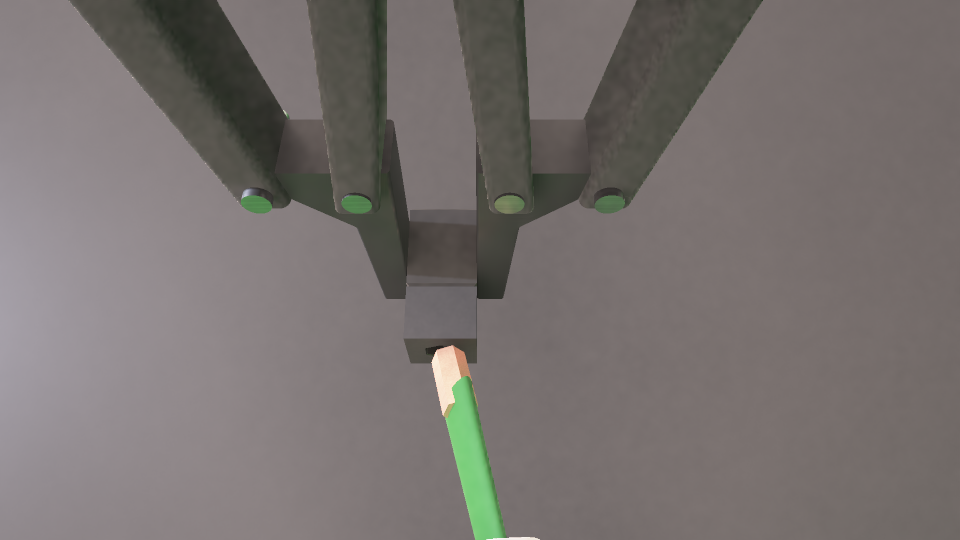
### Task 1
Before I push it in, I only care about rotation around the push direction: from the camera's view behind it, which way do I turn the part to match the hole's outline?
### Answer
Counterclockwise
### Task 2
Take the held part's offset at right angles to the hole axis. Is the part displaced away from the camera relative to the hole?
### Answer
No
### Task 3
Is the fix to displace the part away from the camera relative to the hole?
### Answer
Yes
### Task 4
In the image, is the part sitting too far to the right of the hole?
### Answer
Yes
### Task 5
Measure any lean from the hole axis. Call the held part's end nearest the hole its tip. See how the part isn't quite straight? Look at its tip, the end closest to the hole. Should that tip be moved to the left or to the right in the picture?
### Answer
Right
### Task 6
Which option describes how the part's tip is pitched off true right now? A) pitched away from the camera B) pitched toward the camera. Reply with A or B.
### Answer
A
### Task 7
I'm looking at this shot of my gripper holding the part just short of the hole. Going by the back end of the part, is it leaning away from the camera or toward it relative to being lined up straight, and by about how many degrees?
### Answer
Toward the camera, 22°
